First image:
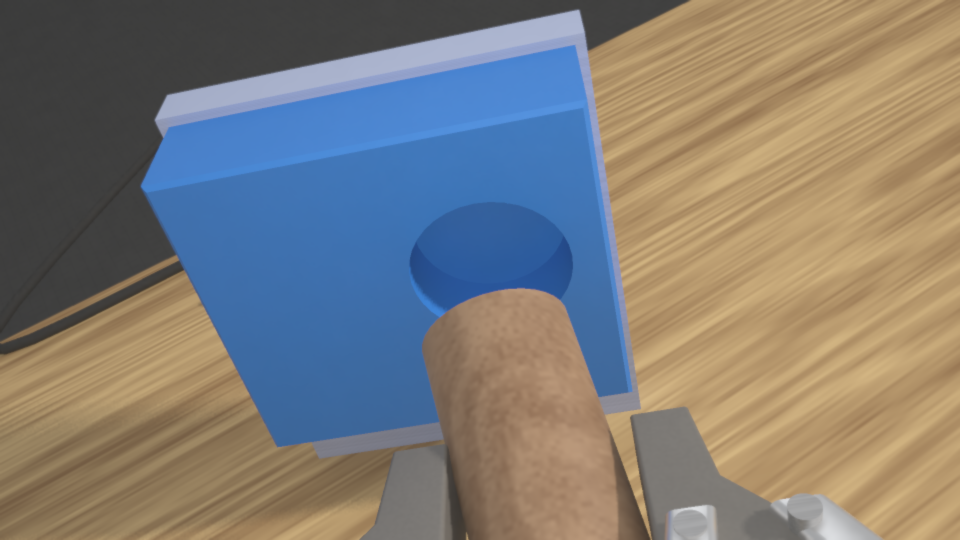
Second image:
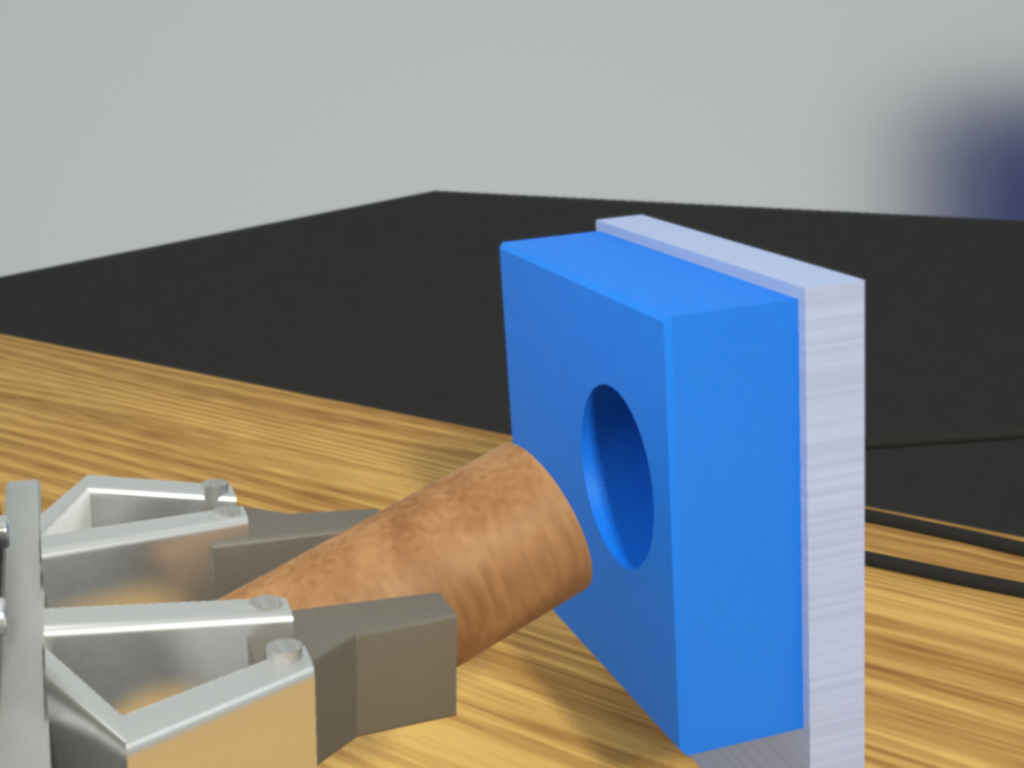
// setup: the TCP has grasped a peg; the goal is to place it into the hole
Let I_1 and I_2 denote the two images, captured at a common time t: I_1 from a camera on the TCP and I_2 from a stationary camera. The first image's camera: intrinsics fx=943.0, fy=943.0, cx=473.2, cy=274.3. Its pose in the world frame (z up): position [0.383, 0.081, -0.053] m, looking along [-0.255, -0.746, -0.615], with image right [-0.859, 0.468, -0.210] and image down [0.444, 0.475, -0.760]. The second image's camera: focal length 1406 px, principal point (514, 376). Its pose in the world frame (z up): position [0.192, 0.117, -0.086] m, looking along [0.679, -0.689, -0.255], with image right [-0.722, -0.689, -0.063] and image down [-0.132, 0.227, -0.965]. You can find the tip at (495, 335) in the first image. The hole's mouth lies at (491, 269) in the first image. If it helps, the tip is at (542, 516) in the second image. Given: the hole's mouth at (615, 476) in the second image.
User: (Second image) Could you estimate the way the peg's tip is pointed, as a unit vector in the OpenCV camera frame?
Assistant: [0.82, -0.43, 0.36]
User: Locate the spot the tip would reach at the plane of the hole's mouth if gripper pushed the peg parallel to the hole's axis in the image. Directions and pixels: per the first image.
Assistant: (493, 289)
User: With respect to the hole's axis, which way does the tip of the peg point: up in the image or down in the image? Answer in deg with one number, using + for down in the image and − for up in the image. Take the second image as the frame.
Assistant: -18
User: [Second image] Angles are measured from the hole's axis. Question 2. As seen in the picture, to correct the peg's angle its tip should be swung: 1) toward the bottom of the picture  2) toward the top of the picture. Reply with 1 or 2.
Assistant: 1
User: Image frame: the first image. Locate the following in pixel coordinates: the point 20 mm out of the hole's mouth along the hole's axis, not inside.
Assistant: (494, 342)
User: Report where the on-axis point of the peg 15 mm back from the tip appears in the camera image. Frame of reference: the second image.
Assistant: (465, 561)
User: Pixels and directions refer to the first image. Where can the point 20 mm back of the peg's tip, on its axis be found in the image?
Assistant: (525, 432)
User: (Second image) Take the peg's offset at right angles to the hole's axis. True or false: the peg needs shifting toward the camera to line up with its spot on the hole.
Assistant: True
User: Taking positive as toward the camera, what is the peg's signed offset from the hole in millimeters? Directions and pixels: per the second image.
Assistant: -2.3 mm
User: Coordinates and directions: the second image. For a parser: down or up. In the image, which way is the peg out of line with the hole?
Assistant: down
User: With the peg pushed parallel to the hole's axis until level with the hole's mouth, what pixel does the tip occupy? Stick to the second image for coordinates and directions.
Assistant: (615, 503)
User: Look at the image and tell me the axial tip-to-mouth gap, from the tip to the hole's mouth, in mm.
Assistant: 12.8 mm
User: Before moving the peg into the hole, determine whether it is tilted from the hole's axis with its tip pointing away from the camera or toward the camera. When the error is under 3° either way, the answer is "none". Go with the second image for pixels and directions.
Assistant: away
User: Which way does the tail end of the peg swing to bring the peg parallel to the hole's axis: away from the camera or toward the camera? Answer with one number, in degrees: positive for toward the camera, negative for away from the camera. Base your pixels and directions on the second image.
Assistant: -4
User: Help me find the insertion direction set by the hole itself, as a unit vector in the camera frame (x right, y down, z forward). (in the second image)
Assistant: [0.95, -0.14, 0.29]
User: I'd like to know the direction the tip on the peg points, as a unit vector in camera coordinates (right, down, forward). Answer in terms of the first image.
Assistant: [-0.23, -0.77, 0.59]
